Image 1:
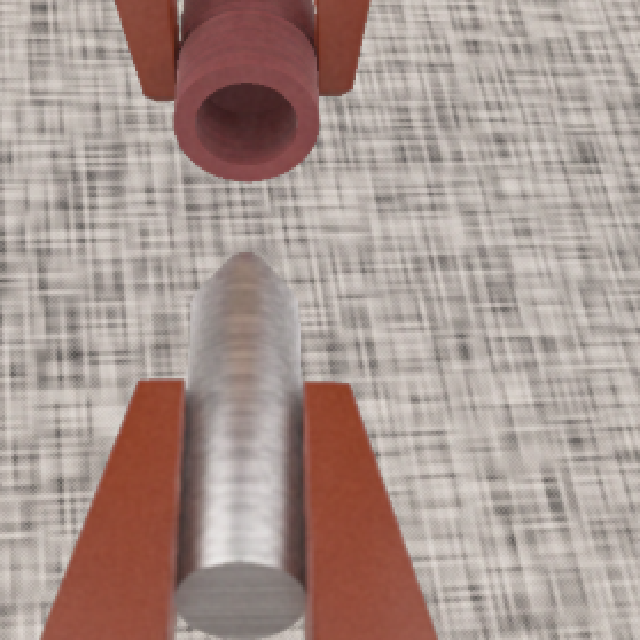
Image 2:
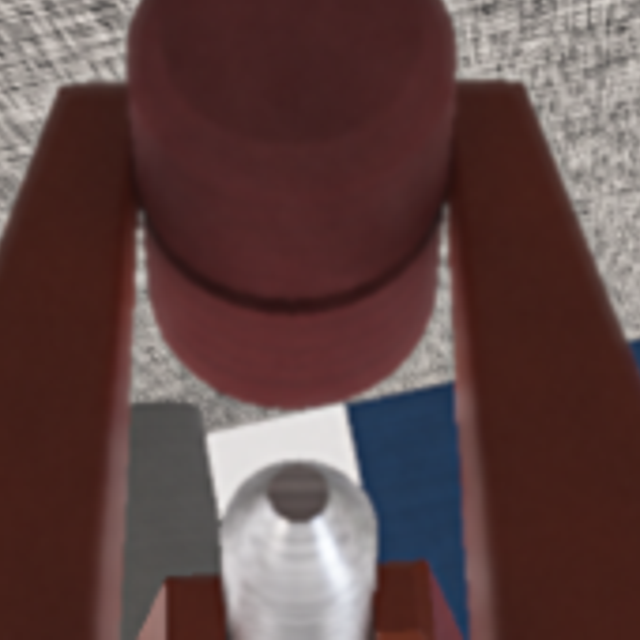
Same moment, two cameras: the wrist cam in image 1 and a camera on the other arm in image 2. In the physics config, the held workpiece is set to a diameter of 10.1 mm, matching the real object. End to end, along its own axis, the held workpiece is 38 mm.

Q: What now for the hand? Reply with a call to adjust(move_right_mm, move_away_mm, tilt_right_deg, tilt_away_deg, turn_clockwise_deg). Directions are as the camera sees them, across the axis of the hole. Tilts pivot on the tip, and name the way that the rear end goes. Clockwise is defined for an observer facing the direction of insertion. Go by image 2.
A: adjust(-0.3, 1.8, 0, 0, 0)
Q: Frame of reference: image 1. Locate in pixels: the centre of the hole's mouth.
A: [246, 125]
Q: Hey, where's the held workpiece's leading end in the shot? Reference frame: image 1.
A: [245, 267]
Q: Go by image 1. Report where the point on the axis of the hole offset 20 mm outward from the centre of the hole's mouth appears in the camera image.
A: [244, 246]
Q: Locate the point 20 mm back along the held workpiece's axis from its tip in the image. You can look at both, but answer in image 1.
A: [243, 424]
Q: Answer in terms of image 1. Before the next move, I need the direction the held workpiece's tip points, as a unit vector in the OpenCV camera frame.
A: [0.01, -0.64, 0.77]
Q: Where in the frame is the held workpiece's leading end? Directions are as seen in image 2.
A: [298, 493]
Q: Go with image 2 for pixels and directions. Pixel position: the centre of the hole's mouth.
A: [292, 273]
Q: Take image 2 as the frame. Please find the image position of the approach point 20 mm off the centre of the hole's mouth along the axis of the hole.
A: [293, 431]
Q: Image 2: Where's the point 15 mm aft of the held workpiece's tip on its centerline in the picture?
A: [298, 586]
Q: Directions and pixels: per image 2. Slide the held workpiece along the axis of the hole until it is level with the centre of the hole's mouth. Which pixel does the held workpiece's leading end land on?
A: [298, 303]
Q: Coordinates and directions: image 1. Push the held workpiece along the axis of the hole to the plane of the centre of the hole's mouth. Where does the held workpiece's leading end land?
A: [248, 111]
